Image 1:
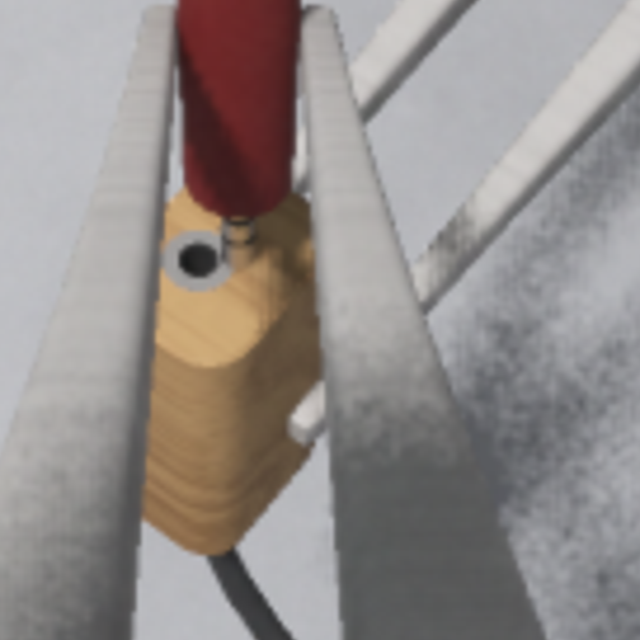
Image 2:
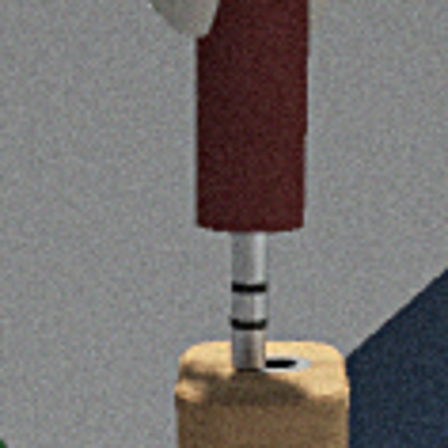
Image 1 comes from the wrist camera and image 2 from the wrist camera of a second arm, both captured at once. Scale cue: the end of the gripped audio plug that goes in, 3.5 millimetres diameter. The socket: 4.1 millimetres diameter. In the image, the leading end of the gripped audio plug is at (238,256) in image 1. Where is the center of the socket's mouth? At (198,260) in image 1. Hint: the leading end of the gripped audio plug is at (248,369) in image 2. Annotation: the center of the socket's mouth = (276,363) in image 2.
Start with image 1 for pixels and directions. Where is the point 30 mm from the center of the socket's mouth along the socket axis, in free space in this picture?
(199,69)
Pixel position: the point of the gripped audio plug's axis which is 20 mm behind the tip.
(238,133)
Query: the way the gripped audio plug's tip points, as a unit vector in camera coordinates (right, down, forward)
[0.01, 0.62, 0.78]
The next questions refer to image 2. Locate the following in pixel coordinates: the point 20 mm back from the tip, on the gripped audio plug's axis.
(250,157)
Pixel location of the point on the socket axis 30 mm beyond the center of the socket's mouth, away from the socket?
(278,42)
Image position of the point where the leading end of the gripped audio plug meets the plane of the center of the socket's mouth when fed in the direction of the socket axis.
(248,370)
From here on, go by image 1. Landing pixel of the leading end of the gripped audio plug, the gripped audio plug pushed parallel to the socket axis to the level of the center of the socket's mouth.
(238,257)
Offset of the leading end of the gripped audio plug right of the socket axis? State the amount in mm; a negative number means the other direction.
3.8
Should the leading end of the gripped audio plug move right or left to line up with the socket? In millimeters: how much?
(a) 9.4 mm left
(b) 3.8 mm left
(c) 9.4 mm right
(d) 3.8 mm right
b
